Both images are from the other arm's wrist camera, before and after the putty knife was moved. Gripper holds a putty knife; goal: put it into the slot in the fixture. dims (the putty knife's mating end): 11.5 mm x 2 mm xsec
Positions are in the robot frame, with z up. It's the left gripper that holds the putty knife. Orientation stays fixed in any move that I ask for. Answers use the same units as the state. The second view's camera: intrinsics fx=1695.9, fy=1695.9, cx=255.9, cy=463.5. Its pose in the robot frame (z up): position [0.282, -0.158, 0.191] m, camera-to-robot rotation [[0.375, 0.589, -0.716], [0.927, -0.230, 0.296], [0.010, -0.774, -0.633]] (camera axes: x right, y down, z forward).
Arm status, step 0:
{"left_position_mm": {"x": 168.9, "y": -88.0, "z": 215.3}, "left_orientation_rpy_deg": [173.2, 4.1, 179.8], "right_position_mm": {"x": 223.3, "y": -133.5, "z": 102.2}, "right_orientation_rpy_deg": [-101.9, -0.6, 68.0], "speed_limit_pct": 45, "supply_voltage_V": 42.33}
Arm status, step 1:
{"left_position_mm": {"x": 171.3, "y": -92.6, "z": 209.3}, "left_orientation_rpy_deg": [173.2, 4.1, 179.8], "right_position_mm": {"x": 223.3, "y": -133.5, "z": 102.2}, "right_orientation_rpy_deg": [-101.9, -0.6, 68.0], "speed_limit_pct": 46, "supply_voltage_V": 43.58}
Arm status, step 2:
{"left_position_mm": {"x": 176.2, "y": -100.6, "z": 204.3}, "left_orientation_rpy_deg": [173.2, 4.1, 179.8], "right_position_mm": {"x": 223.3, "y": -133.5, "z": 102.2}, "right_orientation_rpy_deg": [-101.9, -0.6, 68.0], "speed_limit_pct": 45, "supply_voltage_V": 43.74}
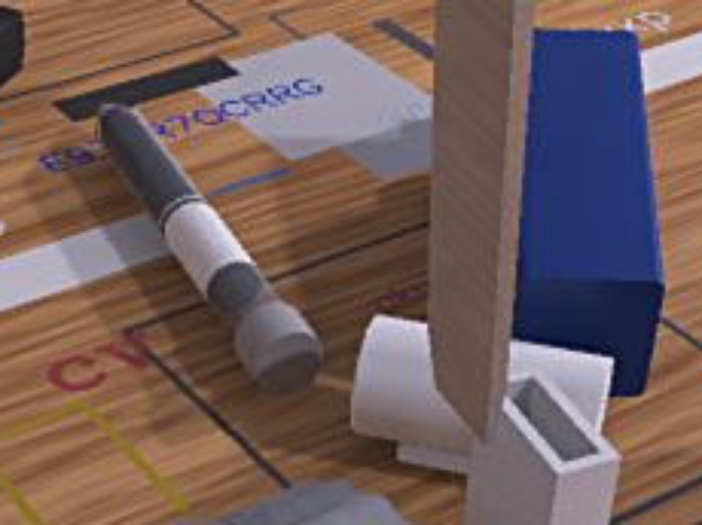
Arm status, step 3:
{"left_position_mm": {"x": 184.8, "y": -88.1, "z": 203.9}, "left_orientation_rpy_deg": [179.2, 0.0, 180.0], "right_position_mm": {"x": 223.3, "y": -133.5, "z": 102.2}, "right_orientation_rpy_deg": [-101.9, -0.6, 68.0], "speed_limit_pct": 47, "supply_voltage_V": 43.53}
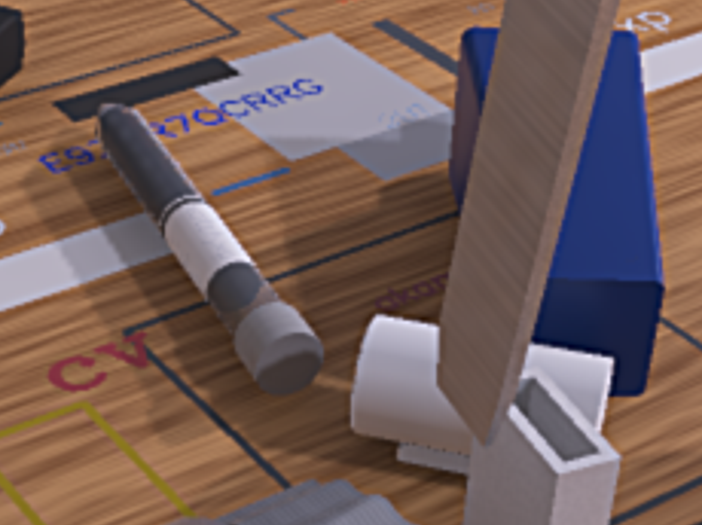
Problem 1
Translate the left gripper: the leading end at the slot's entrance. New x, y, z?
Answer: {"x": 187.3, "y": -79.5, "z": 202.9}

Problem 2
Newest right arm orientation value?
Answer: [-101.9, -0.6, 68.0]

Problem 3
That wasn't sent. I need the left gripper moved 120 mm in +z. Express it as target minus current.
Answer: {"x": 0.0, "y": 0.0, "z": 120.0}
